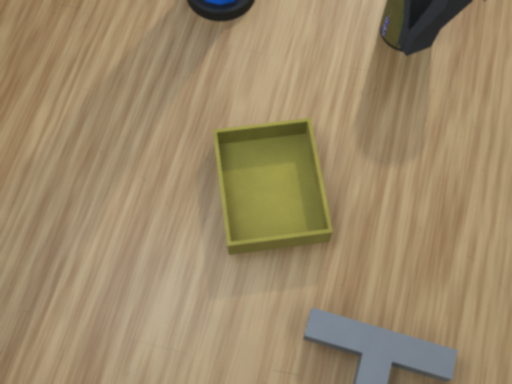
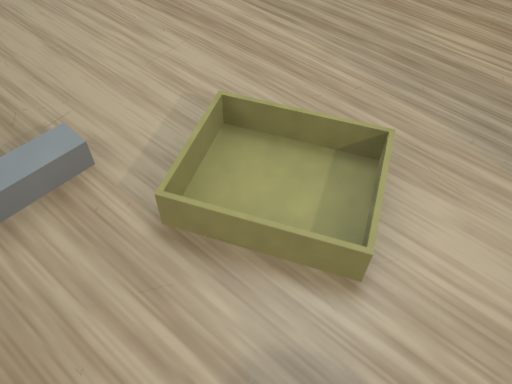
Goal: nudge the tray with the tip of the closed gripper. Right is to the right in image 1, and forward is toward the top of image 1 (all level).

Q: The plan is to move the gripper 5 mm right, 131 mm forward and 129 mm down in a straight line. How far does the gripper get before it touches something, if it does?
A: All the way
